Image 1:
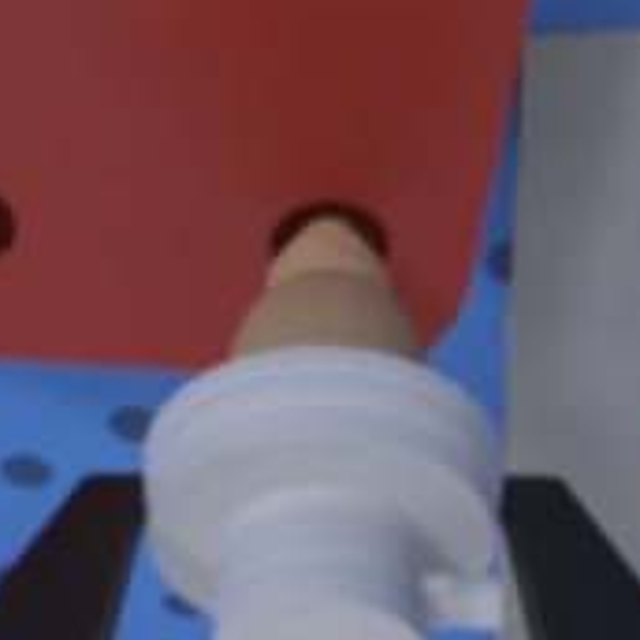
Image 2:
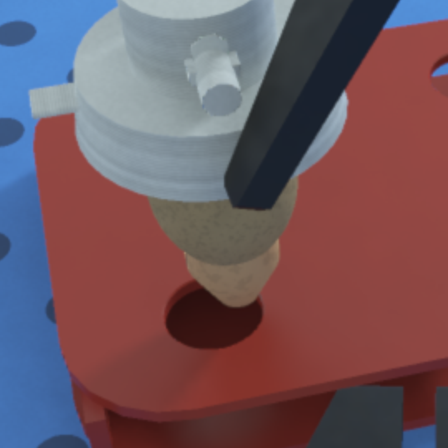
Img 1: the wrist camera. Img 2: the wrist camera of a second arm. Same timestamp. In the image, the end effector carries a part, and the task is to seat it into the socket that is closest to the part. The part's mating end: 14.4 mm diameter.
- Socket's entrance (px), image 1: (329, 250)
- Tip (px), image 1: (328, 238)
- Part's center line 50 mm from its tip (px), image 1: (321, 575)
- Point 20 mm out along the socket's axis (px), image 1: (329, 362)
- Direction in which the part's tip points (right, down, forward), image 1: [0.01, -0.72, 0.69]
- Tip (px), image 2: (238, 292)
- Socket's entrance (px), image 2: (213, 311)
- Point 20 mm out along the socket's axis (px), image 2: (201, 219)
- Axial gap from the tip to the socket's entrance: 2.8 mm
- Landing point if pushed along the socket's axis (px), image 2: (239, 304)
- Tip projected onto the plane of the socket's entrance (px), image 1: (329, 224)
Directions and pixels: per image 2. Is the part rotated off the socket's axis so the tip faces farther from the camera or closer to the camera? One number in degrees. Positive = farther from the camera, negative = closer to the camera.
0
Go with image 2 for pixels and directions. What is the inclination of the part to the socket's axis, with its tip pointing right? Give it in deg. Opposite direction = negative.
1
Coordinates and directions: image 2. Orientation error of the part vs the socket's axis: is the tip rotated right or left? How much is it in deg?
Right, 1°
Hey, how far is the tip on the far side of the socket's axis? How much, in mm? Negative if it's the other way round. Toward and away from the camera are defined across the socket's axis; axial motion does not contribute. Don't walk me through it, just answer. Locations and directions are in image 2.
0.8
